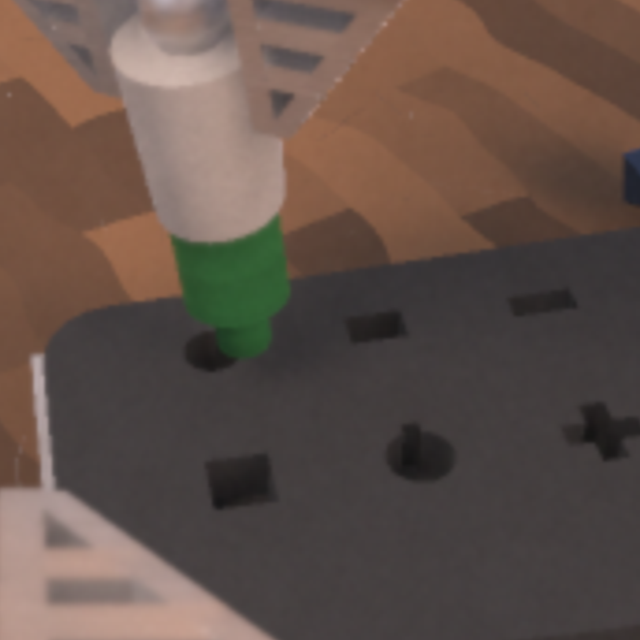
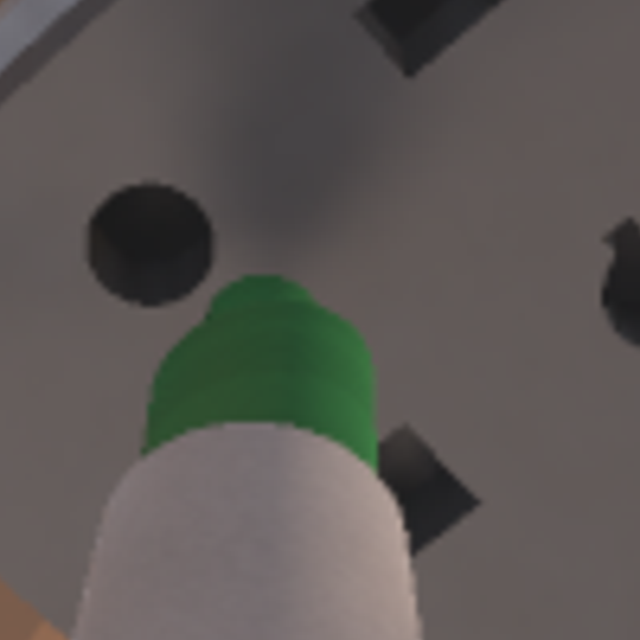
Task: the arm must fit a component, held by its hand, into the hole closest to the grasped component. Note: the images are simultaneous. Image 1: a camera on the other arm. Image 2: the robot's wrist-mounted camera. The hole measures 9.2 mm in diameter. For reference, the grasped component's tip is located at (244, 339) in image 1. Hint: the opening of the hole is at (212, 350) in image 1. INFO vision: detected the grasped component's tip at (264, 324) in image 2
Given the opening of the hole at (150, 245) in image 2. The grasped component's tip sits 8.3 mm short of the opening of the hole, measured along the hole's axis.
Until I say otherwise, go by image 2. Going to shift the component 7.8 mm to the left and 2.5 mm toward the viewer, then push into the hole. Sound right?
Not yet. Tilt the component's tail end 2.9° to the right and 4.7° toward the viewer, pivoting on its tip. Then make that move, and slide it straight in.
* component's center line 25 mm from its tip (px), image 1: (222, 214)
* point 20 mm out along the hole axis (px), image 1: (205, 254)
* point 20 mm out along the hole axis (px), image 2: (143, 361)
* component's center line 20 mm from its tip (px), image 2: (256, 480)
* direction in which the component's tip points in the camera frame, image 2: [0.00, -0.57, 0.82]
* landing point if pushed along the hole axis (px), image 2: (260, 279)
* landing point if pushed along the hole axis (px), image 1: (246, 378)
